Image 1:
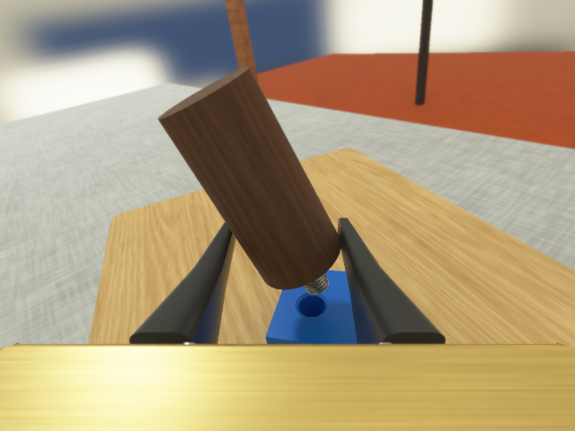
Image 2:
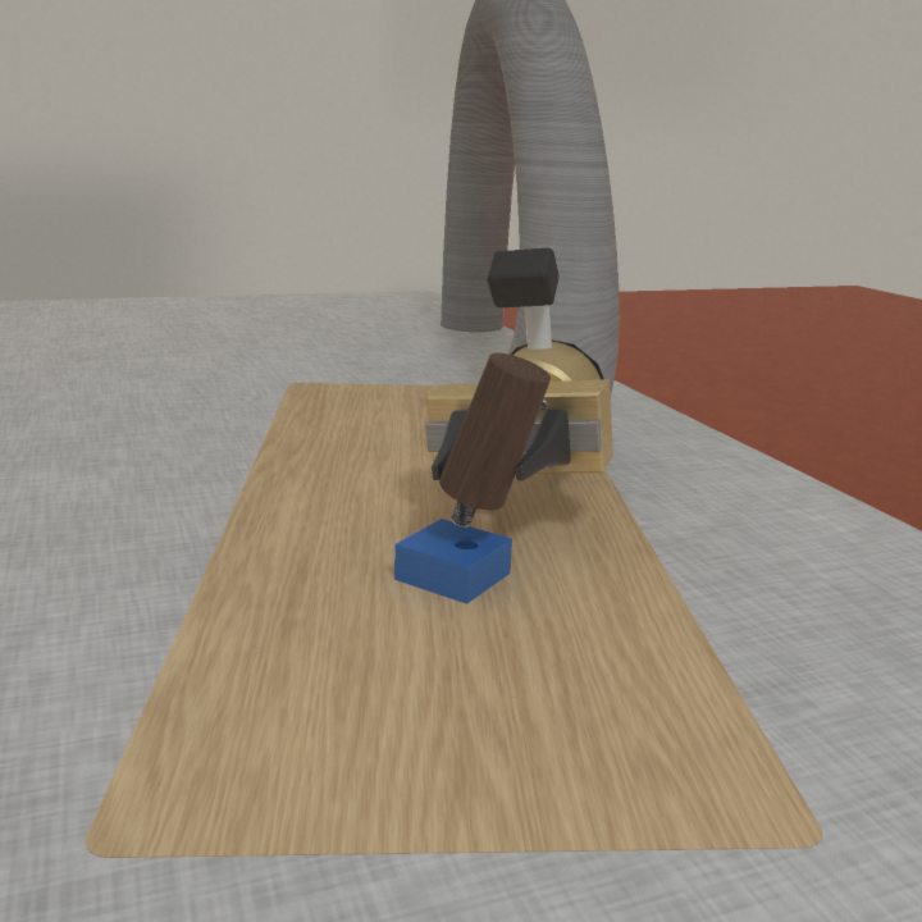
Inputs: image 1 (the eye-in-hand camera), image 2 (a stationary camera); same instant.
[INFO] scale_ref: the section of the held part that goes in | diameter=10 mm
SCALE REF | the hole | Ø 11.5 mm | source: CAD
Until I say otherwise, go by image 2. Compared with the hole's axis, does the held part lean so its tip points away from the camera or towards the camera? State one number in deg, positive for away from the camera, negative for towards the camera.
5.4
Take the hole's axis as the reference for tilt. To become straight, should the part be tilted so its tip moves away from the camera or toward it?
It should be tilted so its tip moves toward the camera.
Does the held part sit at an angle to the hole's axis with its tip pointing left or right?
left
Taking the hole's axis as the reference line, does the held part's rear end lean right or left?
right
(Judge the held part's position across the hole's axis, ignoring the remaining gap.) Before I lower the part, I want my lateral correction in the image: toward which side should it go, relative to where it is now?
The right.
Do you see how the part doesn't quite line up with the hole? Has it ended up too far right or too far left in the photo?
It's ended up too far left.
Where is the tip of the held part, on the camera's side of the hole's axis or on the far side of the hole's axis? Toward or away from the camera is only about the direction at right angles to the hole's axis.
far side
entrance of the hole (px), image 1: [311, 304]
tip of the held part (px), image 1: [317, 285]
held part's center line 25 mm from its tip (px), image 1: [291, 240]
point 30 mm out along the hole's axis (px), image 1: [303, 247]
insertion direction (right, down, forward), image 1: [0.14, 0.83, 0.53]
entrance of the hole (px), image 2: [466, 543]
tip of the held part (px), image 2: [460, 522]
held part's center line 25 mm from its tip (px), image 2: [477, 476]
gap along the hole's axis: 10 mm
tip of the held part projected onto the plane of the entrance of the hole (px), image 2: [459, 542]
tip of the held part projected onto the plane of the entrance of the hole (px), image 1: [320, 303]
